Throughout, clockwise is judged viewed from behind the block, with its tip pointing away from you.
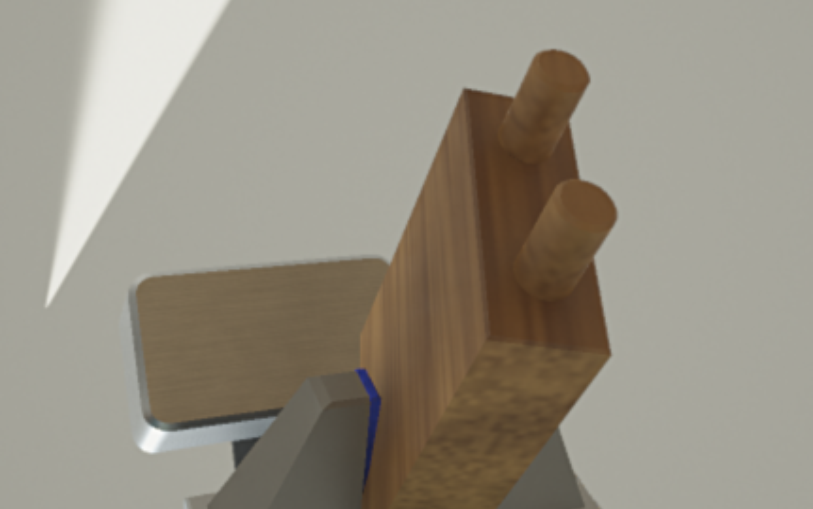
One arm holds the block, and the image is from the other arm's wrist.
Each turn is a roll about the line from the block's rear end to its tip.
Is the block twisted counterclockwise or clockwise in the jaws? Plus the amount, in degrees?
counterclockwise, 15.5°
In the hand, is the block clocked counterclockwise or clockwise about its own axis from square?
counterclockwise
